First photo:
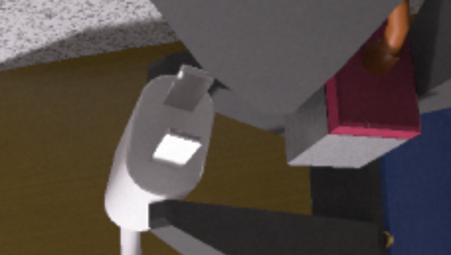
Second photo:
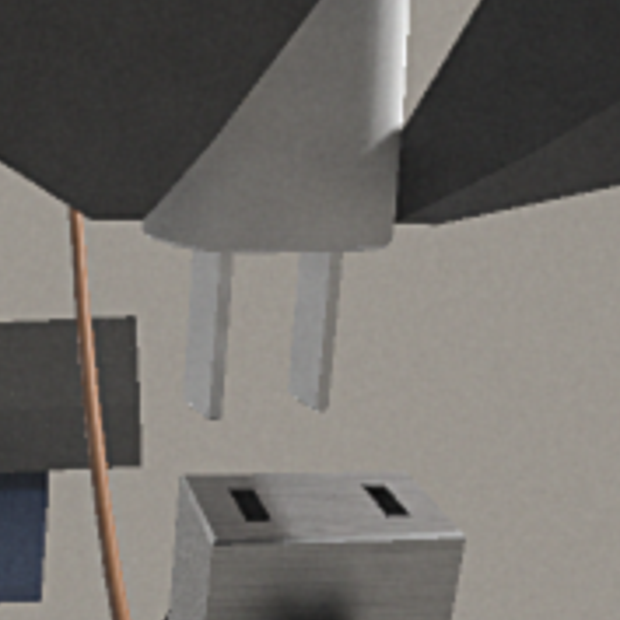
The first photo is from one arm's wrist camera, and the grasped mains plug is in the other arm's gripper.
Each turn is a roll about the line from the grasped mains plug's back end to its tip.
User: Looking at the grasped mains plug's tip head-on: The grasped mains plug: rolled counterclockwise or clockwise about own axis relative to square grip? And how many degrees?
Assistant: 13° clockwise
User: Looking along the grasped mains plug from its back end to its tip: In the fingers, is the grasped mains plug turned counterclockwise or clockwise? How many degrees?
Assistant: 13° counterclockwise
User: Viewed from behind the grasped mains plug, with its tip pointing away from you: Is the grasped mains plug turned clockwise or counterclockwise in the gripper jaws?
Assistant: counterclockwise
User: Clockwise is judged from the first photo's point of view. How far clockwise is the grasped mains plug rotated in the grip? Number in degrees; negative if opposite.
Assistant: 13
